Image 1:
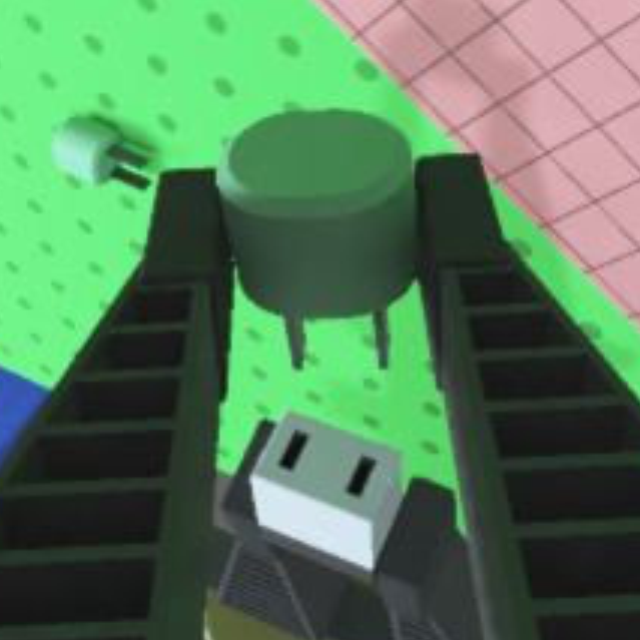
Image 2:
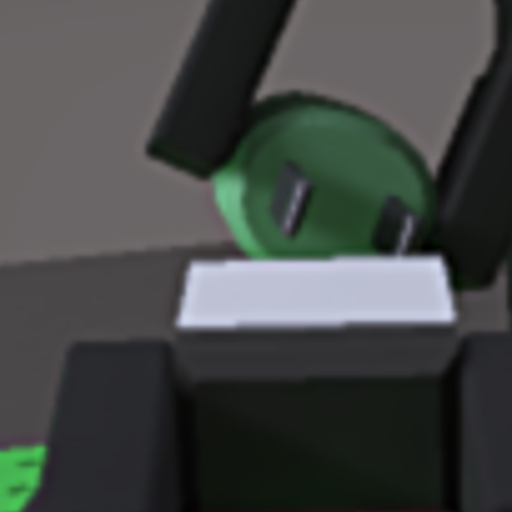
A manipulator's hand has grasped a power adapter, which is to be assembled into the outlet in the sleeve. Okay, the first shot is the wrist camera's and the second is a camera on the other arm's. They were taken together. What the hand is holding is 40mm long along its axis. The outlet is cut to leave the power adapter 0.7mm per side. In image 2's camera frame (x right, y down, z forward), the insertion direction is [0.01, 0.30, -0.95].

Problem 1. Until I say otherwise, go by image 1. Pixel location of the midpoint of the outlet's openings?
[327, 463]

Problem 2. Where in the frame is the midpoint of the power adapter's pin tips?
[342, 355]

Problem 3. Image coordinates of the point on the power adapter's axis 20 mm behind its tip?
[328, 261]

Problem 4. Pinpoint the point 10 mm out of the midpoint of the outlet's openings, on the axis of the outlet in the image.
[324, 434]

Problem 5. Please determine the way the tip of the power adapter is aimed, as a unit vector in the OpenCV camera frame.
[0.11, 0.75, 0.65]

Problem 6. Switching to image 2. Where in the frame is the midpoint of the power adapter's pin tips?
[353, 228]

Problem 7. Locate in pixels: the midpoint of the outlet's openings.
[318, 335]

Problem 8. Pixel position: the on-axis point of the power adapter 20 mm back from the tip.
[330, 200]

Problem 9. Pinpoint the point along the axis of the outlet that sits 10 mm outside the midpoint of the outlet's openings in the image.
[317, 303]

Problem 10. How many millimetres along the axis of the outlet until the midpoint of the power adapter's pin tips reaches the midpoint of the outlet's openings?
36.8 mm

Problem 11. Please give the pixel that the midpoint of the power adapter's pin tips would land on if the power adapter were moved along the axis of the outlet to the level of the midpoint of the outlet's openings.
[361, 334]

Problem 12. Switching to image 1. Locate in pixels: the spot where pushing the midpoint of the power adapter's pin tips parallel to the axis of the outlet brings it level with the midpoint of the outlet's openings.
[348, 471]

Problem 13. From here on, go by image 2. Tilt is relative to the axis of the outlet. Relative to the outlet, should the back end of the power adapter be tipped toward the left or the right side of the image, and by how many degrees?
Toward the right side, 7 degrees

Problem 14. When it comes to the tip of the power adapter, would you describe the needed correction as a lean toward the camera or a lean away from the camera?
Away

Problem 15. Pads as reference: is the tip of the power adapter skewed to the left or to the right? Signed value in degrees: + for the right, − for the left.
4

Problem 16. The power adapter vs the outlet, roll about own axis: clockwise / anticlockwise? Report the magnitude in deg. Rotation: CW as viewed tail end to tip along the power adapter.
20 degrees anticlockwise

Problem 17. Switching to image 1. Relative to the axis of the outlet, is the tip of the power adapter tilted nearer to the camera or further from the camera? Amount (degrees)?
8 degrees nearer

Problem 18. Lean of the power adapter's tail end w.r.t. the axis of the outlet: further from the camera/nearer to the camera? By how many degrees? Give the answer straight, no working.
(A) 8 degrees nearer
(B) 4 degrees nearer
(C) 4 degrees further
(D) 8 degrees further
D
